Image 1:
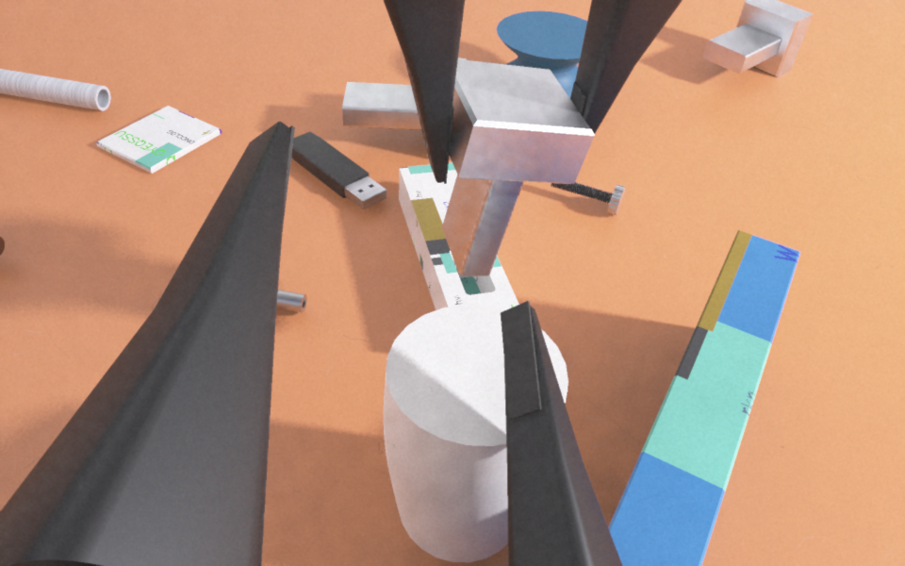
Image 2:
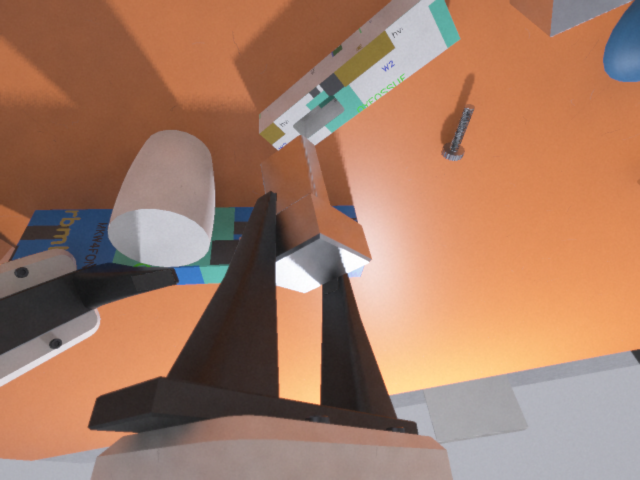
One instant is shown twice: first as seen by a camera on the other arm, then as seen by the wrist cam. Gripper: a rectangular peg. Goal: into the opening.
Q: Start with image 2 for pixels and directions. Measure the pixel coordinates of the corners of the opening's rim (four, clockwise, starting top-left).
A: x=291, y=126, x=332, y=93, x=345, y=110, x=305, y=140

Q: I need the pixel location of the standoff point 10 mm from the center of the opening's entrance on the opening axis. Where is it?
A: x=320, y=131

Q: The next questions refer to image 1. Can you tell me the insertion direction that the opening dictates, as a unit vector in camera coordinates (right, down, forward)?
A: [-0.06, 0.73, 0.68]

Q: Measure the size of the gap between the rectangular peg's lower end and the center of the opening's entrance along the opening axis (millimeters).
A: 21 mm

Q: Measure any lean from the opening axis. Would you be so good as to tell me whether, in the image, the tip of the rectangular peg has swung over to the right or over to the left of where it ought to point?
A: It has swung 10.0° over to the left.

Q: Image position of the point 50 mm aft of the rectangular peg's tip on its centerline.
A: x=513, y=101

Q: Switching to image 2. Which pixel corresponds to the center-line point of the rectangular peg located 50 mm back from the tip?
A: x=309, y=263

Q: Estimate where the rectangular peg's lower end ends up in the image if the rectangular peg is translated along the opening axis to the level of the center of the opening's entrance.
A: x=284, y=125

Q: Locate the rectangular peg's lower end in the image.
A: x=287, y=155

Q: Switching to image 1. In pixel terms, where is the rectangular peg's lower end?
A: x=465, y=249

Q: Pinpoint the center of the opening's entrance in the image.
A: x=472, y=269

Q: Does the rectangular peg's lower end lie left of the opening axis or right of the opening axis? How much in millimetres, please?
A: Left, 3 mm

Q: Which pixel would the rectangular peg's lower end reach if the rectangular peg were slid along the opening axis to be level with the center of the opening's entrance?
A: x=460, y=300

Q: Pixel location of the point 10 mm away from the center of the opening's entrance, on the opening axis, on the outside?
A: x=474, y=246

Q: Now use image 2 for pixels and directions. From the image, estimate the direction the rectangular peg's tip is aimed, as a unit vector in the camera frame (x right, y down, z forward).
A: [-0.20, -0.86, 0.47]

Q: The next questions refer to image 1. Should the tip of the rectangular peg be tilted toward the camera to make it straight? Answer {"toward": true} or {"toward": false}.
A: {"toward": false}

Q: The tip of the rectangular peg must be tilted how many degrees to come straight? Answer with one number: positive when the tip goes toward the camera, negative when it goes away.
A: -2.1°

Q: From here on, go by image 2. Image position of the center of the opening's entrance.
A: x=318, y=118

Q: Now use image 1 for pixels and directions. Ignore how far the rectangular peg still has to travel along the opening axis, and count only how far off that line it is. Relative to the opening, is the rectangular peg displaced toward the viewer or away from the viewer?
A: Toward the viewer

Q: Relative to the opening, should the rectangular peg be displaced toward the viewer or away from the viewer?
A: Away from the viewer

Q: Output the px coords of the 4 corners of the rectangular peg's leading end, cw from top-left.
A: x=440, y=224, x=471, y=225, x=491, y=276, x=459, y=275

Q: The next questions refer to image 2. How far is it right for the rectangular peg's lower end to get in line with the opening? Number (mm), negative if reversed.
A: 15

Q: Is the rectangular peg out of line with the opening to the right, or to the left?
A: left
